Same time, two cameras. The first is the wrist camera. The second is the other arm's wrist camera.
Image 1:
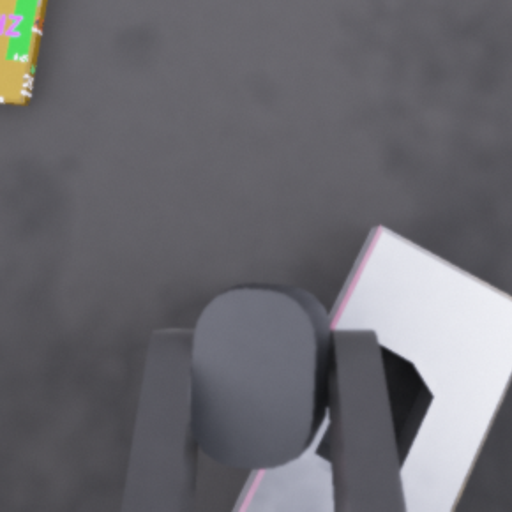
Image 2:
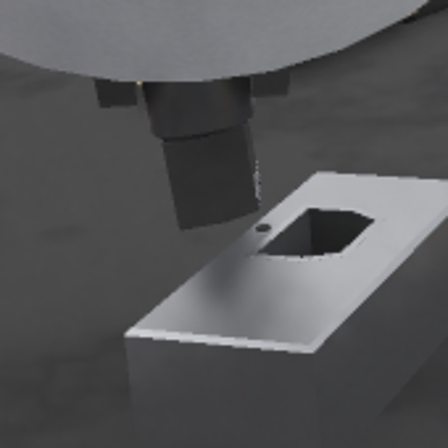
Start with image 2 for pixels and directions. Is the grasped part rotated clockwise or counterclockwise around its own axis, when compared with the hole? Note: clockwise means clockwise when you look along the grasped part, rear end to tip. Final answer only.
counterclockwise
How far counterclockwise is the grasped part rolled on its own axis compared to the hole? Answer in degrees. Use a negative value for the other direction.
24.9
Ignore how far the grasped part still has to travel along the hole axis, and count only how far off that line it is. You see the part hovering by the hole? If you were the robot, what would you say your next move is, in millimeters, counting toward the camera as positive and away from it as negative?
+7.5 mm
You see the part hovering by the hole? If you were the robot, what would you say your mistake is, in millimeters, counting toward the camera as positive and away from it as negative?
-7.5 mm
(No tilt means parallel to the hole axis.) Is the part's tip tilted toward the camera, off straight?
Yes.
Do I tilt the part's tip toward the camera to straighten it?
No.
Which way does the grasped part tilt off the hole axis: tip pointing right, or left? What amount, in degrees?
5.2° right
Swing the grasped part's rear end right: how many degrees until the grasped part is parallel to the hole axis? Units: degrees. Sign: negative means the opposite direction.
5.2
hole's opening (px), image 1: (379, 416)
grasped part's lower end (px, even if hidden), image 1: (285, 356)
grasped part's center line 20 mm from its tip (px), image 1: (266, 368)
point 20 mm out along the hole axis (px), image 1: (393, 448)
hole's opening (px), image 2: (320, 233)
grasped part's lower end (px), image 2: (221, 205)
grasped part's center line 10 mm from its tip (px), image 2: (207, 134)
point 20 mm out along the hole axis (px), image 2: (307, 89)
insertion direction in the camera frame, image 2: [0.08, 0.98, 0.21]
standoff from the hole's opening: 2.7 mm
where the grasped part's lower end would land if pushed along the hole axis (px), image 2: (223, 223)
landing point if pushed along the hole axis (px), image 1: (285, 354)
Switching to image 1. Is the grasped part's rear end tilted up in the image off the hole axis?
yes
